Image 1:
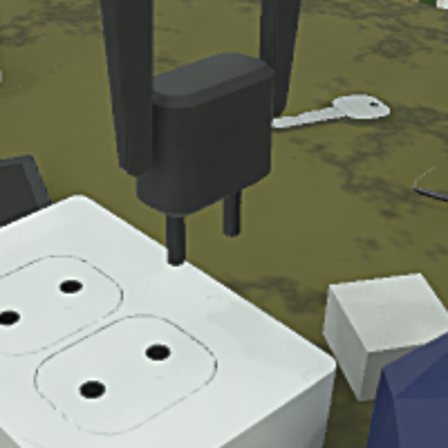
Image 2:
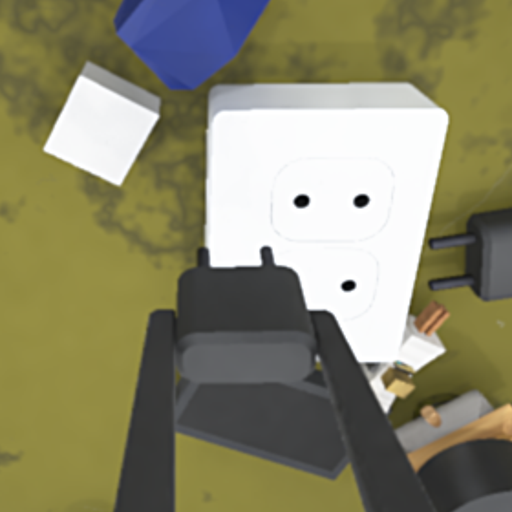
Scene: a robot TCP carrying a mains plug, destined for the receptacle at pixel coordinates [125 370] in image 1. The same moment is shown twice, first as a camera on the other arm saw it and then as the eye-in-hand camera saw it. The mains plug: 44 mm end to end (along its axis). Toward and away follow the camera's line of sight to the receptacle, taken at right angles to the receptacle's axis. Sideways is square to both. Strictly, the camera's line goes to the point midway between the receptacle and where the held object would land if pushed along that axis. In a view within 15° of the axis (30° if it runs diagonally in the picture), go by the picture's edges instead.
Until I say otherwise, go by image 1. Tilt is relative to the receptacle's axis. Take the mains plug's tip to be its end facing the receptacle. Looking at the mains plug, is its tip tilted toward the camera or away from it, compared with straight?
toward
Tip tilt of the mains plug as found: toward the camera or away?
As found, the tip is tilted 4° toward the camera.
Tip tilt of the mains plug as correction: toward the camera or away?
As correction, the tip should be tilted 4° away from the camera.
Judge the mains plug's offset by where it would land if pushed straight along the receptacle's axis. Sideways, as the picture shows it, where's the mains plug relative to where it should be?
Too far right
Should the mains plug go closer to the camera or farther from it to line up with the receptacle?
Closer
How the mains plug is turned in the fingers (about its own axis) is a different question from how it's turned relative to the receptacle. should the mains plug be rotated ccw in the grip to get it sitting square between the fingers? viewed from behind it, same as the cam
no
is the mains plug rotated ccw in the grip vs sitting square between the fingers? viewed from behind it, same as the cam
yes
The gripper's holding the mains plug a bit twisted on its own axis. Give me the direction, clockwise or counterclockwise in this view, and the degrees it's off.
Counterclockwise, 3°
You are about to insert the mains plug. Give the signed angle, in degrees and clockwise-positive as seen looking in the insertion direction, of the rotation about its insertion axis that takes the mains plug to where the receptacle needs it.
+3°
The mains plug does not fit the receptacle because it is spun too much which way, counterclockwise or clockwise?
counterclockwise
